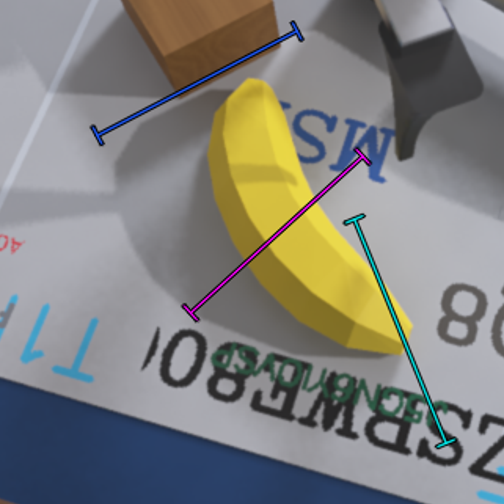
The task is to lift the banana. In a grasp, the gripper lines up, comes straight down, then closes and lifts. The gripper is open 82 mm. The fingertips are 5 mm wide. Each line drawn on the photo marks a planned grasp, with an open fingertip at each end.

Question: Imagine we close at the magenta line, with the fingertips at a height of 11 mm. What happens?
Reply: It's held firmly, and lifts cleanly.
